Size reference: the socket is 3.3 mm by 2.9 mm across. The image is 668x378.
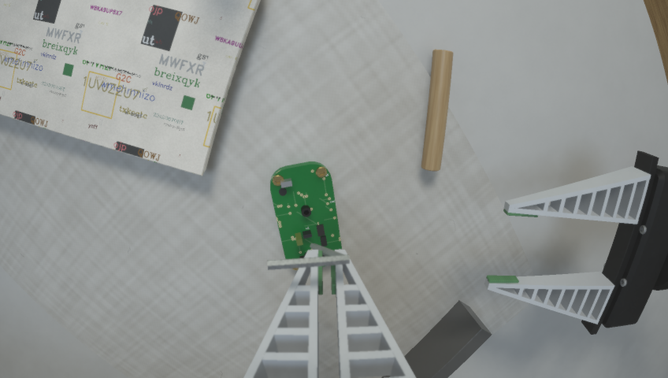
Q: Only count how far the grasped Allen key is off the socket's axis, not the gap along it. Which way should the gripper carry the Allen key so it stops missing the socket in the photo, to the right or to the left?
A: It should carry it to the right.
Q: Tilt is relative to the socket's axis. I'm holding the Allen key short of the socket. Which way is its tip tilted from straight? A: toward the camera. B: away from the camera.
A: B
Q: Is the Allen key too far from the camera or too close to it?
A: Too far from the camera, by 1.0 mm.
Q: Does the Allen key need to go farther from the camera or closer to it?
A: Closer to the camera, by 1.0 mm.
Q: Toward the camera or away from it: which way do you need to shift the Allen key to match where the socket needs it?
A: Toward
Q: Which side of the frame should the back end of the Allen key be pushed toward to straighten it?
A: Left
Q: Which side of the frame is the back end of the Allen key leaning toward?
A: Right
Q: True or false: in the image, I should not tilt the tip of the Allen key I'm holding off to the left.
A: True
